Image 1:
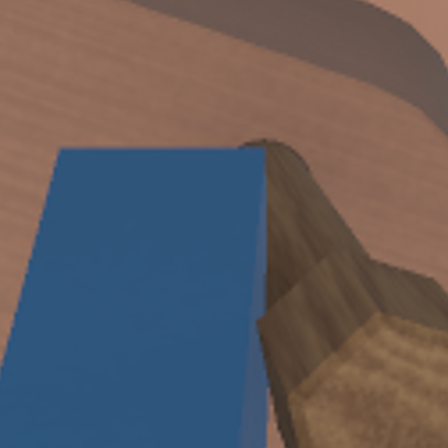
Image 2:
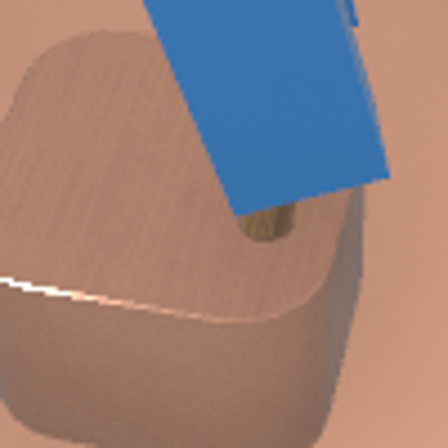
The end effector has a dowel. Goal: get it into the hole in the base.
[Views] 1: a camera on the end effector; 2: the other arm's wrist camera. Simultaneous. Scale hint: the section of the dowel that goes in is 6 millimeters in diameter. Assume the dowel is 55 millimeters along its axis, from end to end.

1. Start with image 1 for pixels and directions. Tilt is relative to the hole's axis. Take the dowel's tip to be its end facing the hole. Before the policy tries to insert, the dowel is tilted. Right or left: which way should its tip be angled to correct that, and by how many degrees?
Right, 8 degrees
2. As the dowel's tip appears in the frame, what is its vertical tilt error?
Tip tilted down
